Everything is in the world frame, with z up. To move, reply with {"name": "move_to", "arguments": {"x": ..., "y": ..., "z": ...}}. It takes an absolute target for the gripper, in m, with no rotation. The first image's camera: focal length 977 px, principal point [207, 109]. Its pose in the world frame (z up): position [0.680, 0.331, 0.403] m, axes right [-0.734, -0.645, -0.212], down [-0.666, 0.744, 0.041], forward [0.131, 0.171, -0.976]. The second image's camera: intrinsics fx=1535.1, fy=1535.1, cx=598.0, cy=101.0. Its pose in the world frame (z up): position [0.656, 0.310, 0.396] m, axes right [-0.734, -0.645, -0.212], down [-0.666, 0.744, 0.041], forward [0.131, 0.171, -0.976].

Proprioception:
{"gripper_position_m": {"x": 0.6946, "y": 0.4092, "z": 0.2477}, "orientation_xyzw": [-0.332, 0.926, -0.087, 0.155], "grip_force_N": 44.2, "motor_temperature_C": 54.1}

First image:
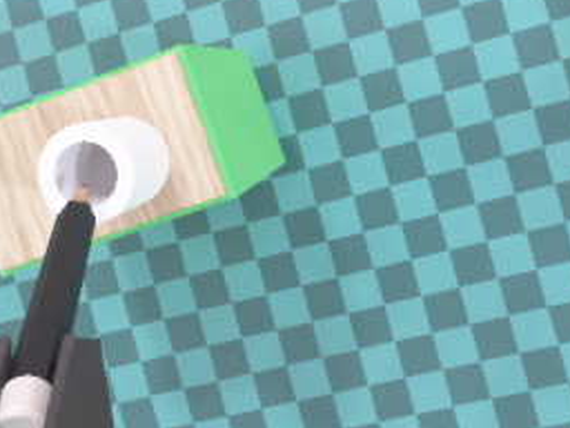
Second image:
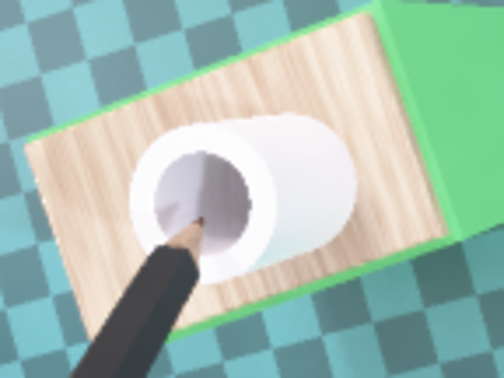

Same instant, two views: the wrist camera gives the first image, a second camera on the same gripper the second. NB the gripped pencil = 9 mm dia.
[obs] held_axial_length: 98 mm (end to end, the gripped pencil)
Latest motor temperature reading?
54.1 C
